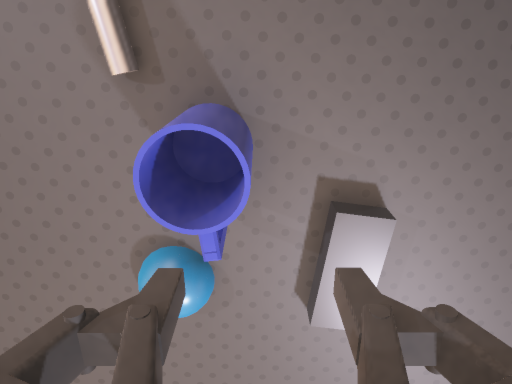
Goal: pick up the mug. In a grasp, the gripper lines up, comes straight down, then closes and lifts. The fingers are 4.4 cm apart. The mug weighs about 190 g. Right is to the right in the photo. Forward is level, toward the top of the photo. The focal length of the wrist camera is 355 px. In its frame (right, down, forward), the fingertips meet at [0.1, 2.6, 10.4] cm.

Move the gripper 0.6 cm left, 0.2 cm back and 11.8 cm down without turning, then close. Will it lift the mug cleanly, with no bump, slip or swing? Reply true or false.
true

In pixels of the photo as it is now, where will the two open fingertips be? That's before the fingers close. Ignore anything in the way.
[212, 169] and [285, 168]

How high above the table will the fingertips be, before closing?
7.8 cm

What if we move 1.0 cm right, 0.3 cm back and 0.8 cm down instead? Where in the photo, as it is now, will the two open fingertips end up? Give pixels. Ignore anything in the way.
[221, 274] and [360, 274]

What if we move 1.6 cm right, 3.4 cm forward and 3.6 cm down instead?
[243, 142] and [367, 141]

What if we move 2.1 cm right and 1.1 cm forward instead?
[257, 250] and [412, 250]
